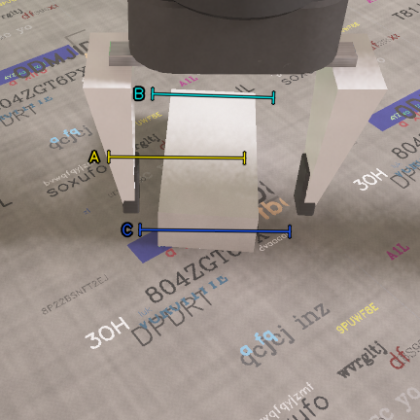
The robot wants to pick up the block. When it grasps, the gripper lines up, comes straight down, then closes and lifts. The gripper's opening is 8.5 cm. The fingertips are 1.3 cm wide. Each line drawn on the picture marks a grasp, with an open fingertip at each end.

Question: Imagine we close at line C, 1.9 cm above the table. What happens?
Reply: It's held firmly, and lifts cleanly.
